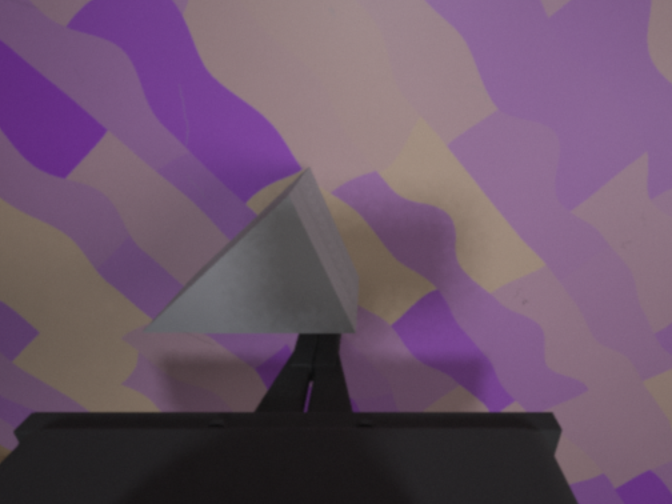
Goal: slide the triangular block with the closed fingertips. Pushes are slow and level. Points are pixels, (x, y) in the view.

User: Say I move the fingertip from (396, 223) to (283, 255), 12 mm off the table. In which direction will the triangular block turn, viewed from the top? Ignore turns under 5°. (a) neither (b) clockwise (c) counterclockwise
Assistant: a
